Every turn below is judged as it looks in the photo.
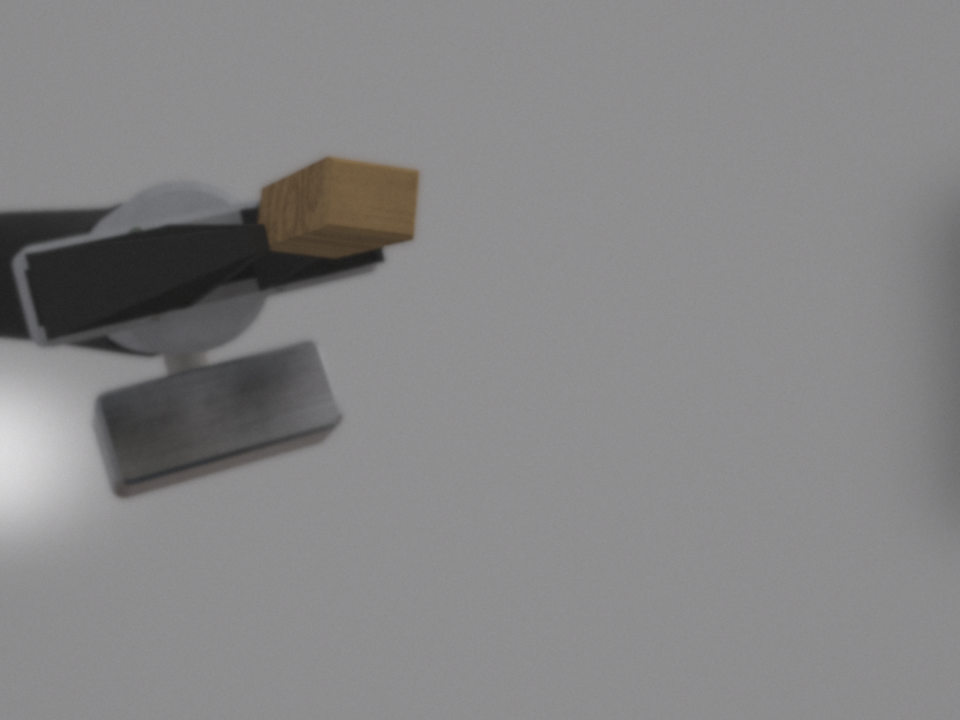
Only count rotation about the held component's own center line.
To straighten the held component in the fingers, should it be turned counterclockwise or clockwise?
counterclockwise
